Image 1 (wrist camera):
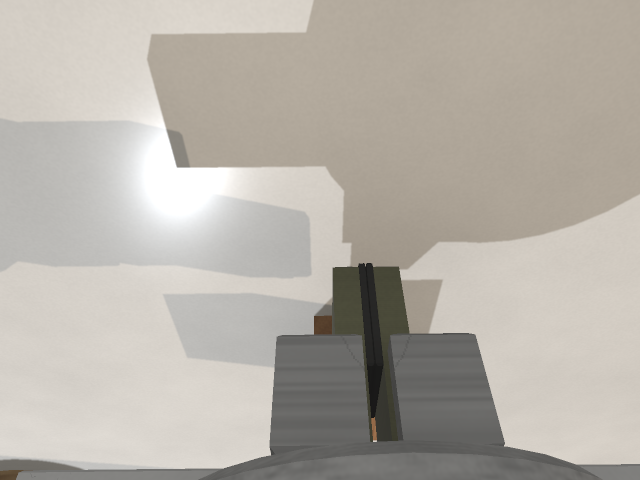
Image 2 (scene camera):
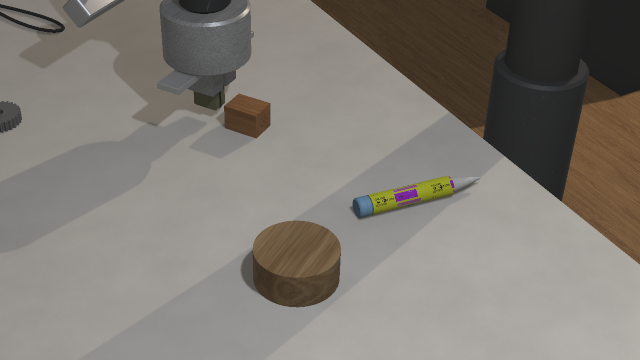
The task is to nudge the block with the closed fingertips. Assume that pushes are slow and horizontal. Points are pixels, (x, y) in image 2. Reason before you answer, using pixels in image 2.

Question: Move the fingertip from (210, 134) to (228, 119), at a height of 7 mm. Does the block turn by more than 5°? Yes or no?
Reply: Center of mass: (247, 115)
Looking along the push, its line passes 15 mm left of the center of mass.
Pushing on the left turns it clockwise.
Answer: Yes
